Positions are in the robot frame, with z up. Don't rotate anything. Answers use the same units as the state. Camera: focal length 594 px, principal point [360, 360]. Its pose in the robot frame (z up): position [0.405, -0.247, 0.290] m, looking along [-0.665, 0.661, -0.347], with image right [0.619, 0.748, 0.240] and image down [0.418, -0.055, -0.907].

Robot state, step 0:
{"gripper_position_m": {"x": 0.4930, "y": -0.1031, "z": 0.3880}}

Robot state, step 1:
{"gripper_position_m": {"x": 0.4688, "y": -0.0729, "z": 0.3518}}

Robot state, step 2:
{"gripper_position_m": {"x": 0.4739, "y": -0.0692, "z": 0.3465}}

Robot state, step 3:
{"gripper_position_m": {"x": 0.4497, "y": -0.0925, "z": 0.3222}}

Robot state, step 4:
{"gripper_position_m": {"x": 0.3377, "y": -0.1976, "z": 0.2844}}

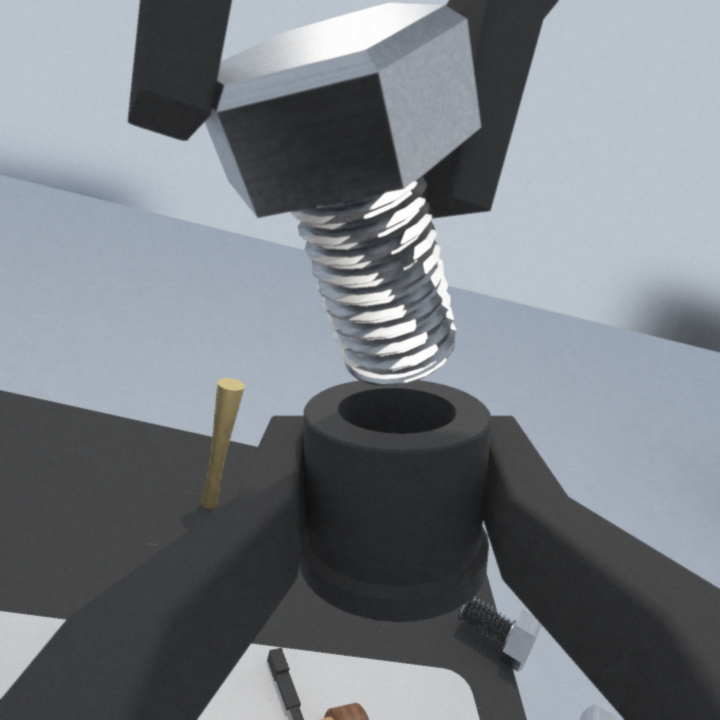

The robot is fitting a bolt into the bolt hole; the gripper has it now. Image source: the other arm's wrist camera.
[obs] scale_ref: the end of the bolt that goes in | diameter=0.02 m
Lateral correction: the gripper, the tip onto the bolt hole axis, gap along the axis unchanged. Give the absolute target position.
{"x": 0.3357, "y": -0.1959, "z": 0.2843}
